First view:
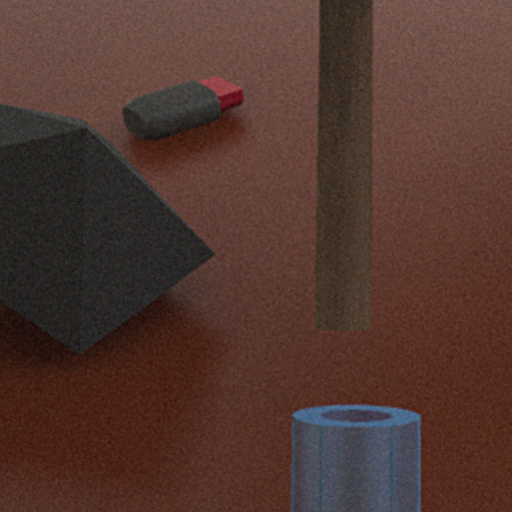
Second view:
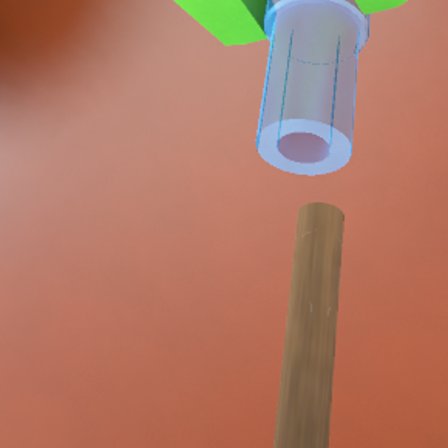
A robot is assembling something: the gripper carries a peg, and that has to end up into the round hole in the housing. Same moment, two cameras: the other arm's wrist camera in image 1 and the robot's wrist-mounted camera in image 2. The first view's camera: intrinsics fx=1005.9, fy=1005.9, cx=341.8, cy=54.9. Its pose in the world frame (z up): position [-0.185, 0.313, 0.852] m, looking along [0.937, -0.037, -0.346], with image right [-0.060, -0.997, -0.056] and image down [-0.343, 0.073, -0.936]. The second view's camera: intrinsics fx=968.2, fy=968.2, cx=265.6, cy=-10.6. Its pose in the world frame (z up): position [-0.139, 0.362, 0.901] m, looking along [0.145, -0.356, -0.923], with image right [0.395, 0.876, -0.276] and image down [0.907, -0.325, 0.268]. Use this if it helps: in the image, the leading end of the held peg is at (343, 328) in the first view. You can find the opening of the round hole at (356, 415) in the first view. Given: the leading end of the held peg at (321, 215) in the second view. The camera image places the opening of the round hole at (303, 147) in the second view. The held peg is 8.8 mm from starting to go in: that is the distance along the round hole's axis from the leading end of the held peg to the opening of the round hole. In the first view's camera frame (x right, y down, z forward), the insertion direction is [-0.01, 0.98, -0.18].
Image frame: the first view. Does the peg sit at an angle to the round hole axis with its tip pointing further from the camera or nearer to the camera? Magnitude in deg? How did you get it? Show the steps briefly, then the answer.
Tip at (343, 328)
30 mm back along its center line: (345, 69)
If it were straight, that would be at (345, 69)
The difference has a component of 0.0 px nearer to the camera
At about 1.39 px/mm, that's 0.0 / 1.39 = 0.0 mm
Its back end leans asin(0.0 / 30) = 0° that way
Answer: 0°
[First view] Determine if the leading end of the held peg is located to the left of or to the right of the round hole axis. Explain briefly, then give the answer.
Tip at (343, 328), round hole at (356, 415)
Gap along the axis ≈ 8.8 mm
Pushed straight in, it lands at (342, 408)
Its miss has a component of 14.3 px to the left
Scale that way ≈ 9.05 px/mm
Offset = 14.3 / 9.05 = 1.6 mm
Answer: left
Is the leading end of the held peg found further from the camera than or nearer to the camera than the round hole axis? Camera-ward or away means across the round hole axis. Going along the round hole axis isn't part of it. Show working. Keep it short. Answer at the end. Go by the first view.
The first view: tip at (343, 328), round hole at (356, 415)
The second view: tip at (321, 215), round hole at (303, 147)
Let g be the gap along the axis, d the offset away from the first view's camera, and s the offset to the right in the first view
s ≈ -1.6 mm
In the first view it looks 9.4 mm out along the axis: 0.99 g + 0.16 d = 9.4
In the second view it looks 3.4 mm across the axis (right is positive): 0.49 d - 0.87 s = 3.4
Solving: g = 8.8 mm, d = 4.1 mm
Answer: further
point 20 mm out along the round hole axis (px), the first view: (357, 228)
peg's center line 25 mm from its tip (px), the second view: (305, 395)
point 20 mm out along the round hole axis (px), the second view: (289, 276)
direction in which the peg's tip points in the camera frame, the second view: [0.12, -0.72, 0.69]
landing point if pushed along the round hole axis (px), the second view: (325, 161)
